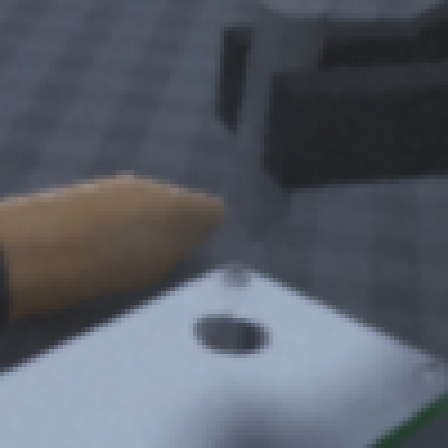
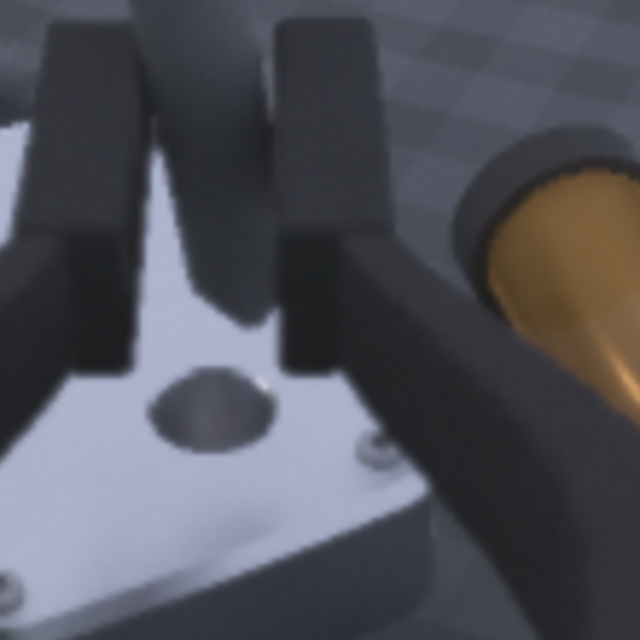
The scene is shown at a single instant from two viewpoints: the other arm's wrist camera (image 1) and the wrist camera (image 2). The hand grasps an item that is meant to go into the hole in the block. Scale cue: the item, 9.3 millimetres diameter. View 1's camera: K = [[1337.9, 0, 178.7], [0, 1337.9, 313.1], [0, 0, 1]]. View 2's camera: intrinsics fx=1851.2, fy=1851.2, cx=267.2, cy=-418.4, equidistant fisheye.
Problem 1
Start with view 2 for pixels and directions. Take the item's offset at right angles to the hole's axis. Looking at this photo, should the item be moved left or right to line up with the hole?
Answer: It should be moved left.
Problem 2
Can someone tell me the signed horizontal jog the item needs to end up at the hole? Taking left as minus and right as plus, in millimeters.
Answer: -4 mm
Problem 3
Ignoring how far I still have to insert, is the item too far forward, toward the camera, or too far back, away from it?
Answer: It's too far forward.
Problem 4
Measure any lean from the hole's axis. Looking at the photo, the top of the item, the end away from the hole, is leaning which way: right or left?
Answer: left
